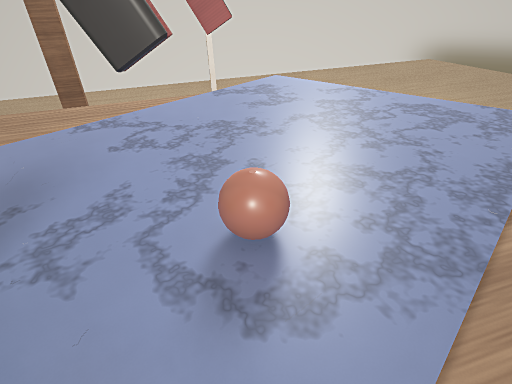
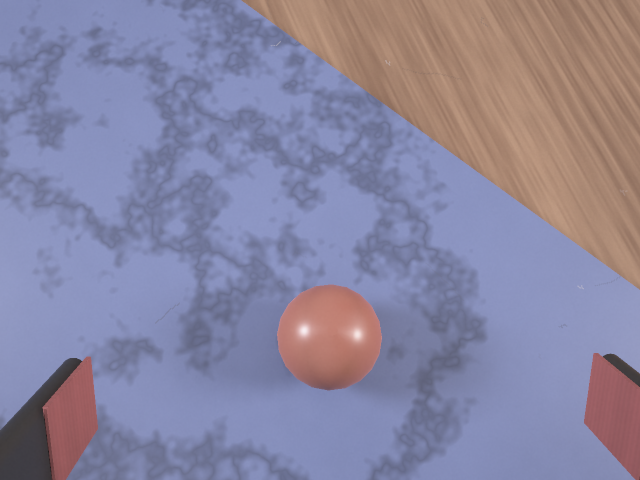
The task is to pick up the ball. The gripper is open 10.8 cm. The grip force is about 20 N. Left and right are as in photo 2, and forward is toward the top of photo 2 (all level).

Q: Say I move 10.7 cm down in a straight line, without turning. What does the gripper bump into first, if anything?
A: The table
